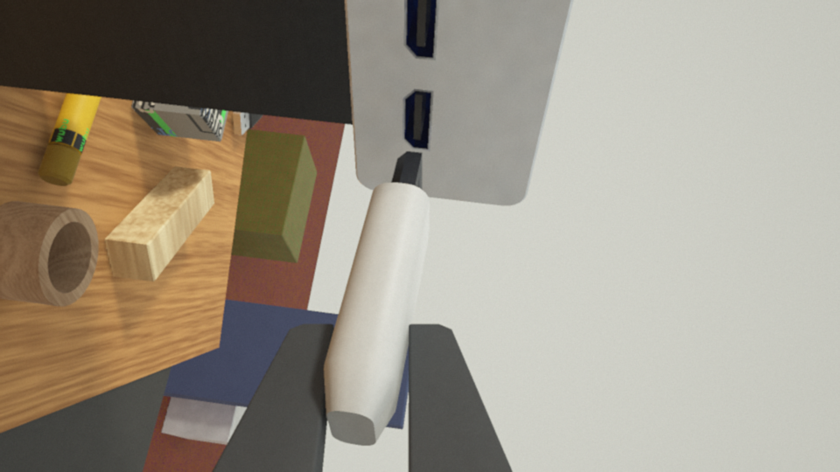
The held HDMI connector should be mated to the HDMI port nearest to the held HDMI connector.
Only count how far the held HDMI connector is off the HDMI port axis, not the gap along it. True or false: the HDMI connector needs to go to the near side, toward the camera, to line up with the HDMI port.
True
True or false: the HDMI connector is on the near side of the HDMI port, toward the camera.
False
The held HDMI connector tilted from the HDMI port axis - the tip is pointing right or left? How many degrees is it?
2° right
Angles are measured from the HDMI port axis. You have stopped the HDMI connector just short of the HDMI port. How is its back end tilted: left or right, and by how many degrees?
Left, 2°
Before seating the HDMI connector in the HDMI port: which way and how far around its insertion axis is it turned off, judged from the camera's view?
counterclockwise 2°
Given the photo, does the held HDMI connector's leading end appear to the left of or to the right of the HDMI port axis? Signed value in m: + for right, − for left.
0.0008
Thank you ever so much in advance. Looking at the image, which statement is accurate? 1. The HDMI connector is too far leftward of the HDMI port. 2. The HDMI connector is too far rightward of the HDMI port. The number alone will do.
2
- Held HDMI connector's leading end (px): (410, 178)
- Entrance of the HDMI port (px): (417, 120)
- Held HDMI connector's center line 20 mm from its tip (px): (390, 264)
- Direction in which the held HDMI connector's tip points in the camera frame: [0.16, -0.77, 0.62]
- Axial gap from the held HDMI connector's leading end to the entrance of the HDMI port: 0.0128 m
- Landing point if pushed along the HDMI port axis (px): (419, 131)
